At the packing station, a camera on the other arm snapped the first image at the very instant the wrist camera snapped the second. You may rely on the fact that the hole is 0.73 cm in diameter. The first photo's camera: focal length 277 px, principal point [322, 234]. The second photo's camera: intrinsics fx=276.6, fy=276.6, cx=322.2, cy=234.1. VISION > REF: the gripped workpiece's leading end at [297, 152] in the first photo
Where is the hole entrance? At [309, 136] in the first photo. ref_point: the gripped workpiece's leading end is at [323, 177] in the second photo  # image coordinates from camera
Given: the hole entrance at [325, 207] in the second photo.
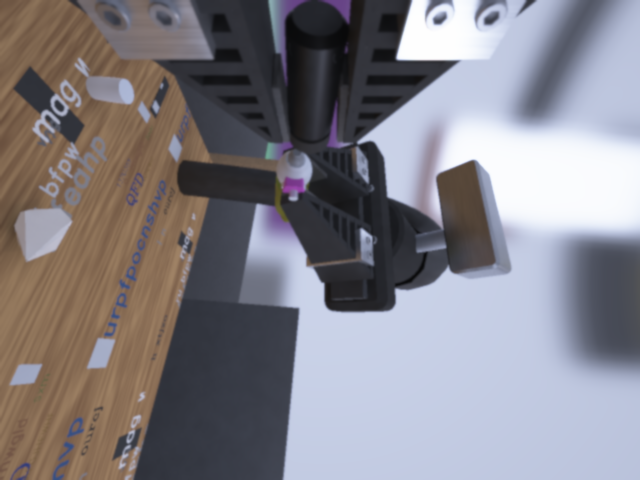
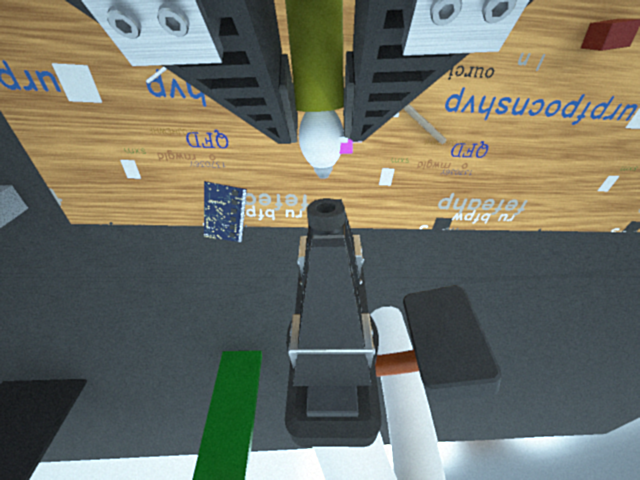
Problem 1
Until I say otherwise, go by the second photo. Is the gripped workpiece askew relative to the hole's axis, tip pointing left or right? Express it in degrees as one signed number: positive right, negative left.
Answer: 0.8

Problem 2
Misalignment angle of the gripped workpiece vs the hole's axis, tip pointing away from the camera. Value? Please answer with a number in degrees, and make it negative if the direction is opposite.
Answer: -4.9

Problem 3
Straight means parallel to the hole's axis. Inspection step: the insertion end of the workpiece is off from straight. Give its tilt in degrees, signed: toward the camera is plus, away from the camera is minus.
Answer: 4.9°

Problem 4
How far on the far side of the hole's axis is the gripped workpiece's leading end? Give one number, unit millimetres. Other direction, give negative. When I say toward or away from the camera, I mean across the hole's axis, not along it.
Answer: 4.3

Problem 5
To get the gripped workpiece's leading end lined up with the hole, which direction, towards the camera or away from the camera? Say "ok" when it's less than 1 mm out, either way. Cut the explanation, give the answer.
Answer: Towards
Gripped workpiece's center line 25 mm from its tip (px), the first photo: [292, 182]
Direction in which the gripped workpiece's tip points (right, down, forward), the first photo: [0.18, -0.29, -0.94]
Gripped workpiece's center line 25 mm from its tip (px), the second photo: [319, 103]
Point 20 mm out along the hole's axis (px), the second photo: [323, 156]
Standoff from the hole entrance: 10.5 mm
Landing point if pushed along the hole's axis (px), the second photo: [324, 201]
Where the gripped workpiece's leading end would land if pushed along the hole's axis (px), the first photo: [297, 135]

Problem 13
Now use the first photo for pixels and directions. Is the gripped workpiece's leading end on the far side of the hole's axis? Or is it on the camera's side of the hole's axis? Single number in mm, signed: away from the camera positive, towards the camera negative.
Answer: 0.4
